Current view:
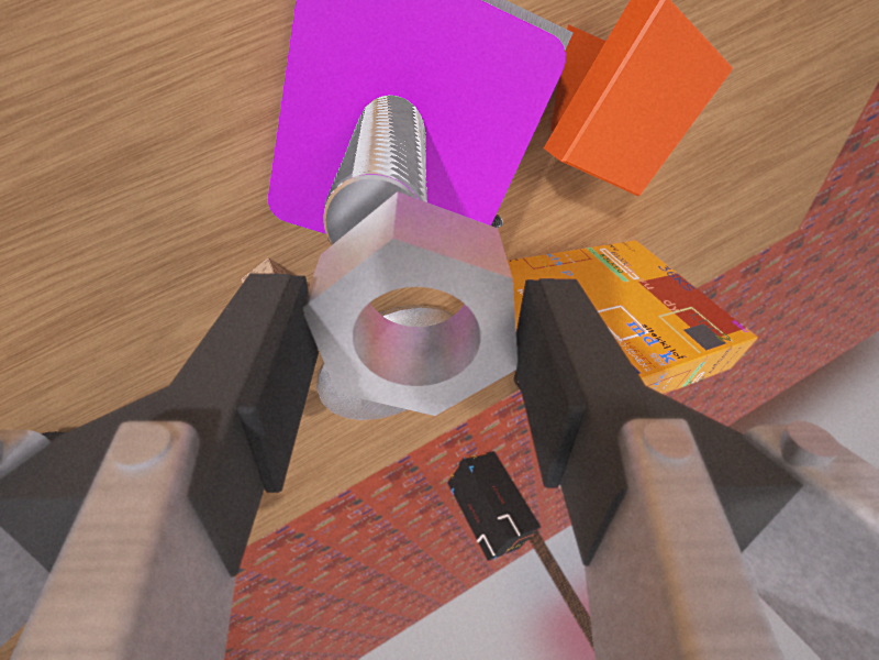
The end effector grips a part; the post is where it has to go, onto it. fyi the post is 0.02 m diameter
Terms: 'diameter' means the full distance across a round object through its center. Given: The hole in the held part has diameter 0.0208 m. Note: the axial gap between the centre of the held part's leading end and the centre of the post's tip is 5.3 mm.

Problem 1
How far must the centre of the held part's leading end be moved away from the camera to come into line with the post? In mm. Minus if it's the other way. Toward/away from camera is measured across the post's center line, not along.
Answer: -8

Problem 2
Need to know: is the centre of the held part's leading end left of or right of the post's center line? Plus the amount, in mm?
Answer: Right, 9 mm

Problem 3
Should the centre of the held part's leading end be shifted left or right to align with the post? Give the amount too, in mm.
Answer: Left, 9 mm

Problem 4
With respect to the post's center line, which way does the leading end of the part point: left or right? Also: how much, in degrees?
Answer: 0°
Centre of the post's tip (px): [375, 226]
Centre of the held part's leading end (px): [417, 284]
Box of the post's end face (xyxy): [326, 178, 423, 268]
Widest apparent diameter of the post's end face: 99 px
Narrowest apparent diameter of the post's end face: 88 px
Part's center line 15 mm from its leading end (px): [417, 333]
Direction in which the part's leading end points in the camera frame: [-0.05, -0.62, 0.78]
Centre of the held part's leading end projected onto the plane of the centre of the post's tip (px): [417, 269]
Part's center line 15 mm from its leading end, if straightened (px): [417, 333]
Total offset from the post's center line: 12 mm
